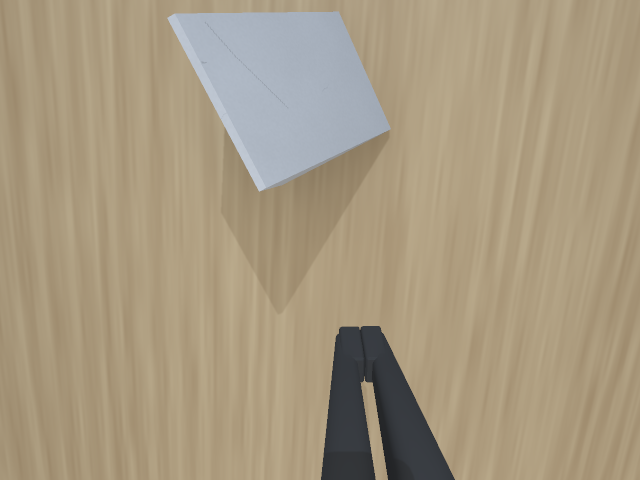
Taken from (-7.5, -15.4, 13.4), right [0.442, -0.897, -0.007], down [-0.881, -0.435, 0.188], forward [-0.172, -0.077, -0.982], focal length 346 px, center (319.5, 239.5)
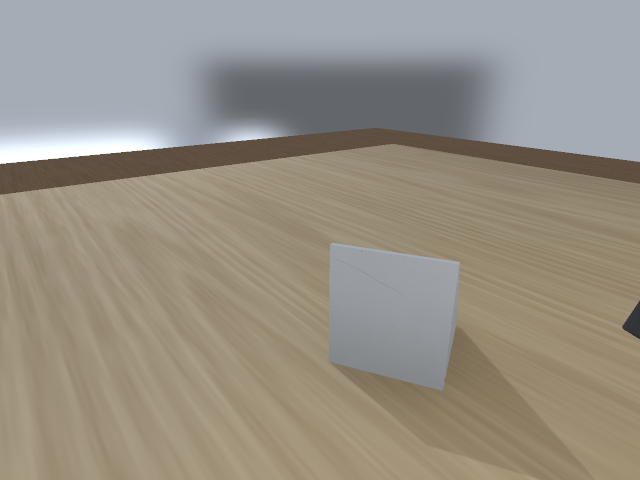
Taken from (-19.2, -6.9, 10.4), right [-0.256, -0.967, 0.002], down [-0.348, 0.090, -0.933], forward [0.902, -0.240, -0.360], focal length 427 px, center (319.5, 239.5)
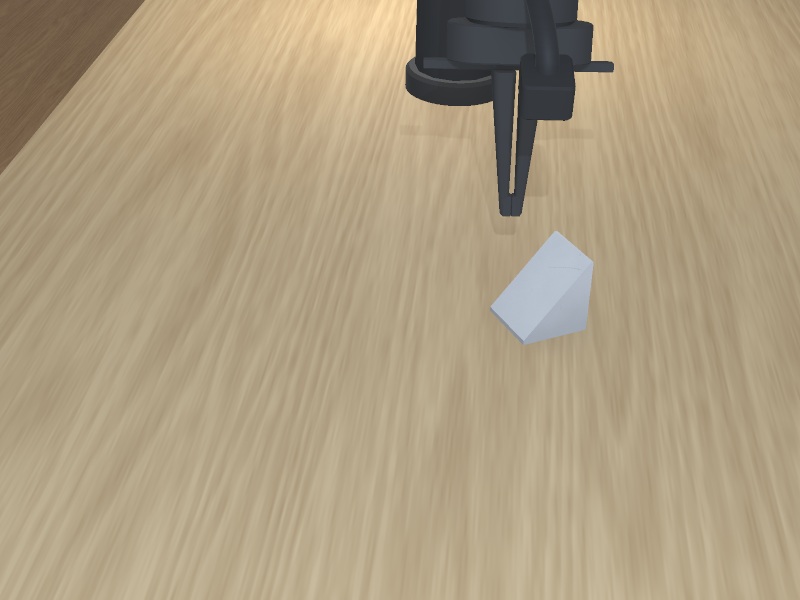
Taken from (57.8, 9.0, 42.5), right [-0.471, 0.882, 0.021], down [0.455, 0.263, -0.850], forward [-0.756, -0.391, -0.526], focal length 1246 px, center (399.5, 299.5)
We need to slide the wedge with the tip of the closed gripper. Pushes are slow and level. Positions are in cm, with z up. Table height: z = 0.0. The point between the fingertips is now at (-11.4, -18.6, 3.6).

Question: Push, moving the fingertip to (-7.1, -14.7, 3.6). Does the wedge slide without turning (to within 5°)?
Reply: Yes.

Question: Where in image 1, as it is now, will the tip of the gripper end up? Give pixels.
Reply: (305, 149)

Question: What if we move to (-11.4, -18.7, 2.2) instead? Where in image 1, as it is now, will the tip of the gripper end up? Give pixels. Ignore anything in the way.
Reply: (357, 319)

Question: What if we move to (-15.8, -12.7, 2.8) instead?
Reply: (141, 361)

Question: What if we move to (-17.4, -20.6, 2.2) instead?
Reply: (330, 474)
